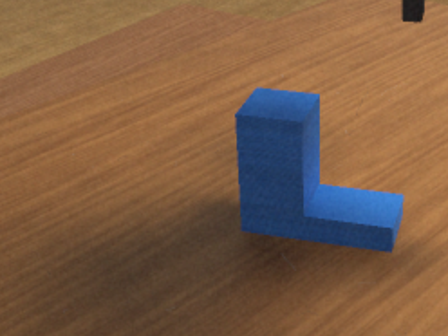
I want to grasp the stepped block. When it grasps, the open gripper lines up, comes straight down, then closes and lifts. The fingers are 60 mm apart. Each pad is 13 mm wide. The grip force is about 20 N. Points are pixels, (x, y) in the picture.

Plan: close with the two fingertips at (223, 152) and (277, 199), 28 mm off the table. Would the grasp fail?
Yes.
